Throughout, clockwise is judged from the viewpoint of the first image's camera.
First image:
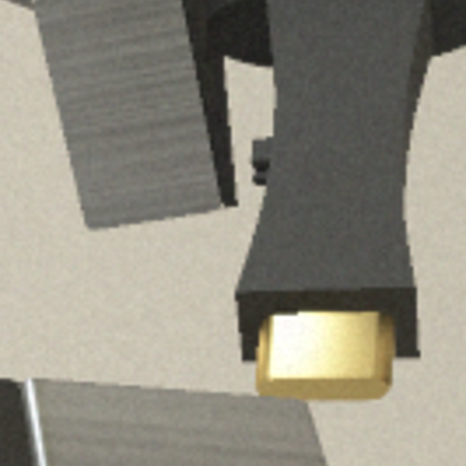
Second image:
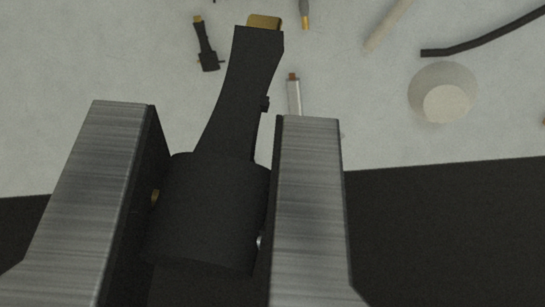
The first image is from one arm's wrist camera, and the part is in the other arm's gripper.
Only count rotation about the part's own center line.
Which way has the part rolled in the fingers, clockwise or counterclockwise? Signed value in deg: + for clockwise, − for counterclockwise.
3.3
